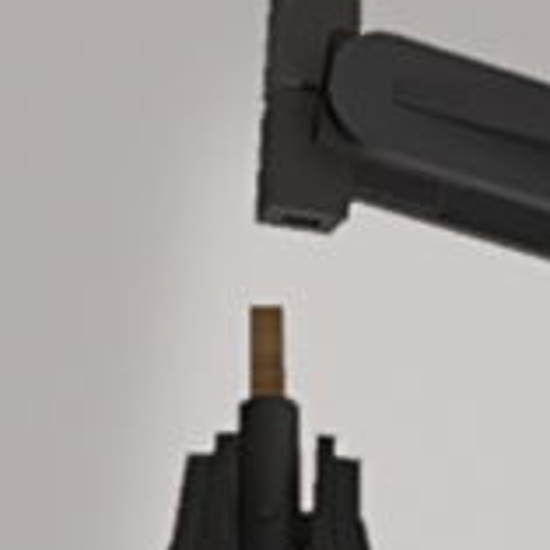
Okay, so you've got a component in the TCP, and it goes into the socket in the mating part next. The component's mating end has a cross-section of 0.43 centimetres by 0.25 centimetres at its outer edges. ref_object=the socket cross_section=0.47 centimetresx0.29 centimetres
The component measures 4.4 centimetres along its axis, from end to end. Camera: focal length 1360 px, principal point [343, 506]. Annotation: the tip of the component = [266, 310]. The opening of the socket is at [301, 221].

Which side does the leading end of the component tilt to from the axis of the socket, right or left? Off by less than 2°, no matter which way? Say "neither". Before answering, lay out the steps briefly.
Leading end at [266, 310]
20 mm back along its center line: [269, 462]
If it were straight, that would be at [255, 476]
The difference has a component of 12.9 px right
At about 8.69 px/mm, that's 12.9 / 8.69 = 1.5 mm
Its tail end leans asin(1.5 / 20) = 4° that way, so its leading end points left
Answer: Left
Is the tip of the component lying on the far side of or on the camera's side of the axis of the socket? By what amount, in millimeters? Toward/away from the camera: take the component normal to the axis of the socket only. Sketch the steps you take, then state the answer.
Leading end at [266, 310], socket at [301, 221]
Gap along the axis ≈ 11.5 mm
Pushed straight in, it lands at [272, 216]
Its miss has a component of 2.5 px towards the camera
Scale that way ≈ 2.63 px/mm
Offset = 2.5 / 2.63 = 1.0 mm
Answer: 1.0 mm to the camera's side
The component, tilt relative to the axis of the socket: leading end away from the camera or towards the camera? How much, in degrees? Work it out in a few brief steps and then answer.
If it were straight, the component would be seen about 76° from end-on
It's seen about 58° from end-on
Its tail end leans 76 - 58 = 18° towards the camera, so its leading end points away from the camera
Answer: 18° away
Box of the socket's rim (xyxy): [279, 214, 323, 227]
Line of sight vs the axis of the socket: 72°
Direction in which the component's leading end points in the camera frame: [-0.04, -0.92, 0.40]
